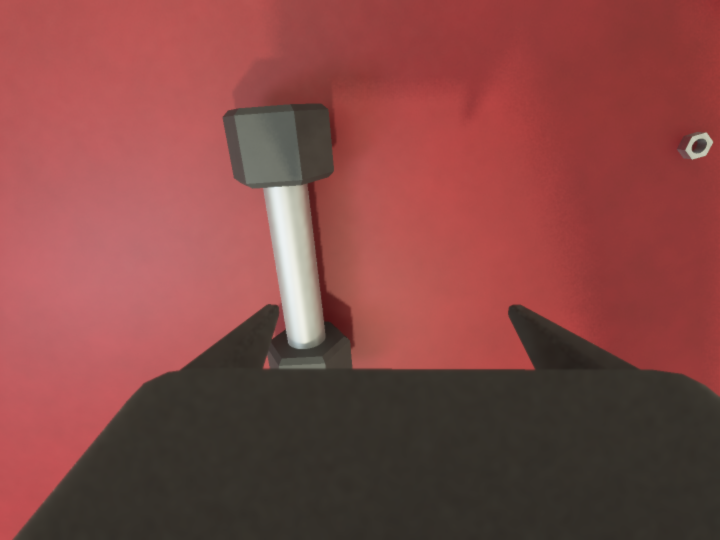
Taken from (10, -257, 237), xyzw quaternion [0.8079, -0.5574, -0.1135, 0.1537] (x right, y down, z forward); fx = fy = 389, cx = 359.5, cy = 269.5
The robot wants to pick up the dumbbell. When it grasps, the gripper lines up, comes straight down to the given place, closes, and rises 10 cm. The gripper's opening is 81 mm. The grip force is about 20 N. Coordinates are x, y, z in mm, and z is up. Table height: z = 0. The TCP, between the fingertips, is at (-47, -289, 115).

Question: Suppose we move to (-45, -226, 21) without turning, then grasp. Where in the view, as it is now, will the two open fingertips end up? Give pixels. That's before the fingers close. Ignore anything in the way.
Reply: (204, 191) and (350, 190)

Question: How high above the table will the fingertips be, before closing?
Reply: 21 mm

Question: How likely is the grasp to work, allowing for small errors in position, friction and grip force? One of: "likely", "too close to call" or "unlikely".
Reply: too close to call

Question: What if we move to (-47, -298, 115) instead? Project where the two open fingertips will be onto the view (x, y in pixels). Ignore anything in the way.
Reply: (302, 317) and (529, 318)

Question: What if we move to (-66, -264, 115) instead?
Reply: (196, 329) and (419, 329)
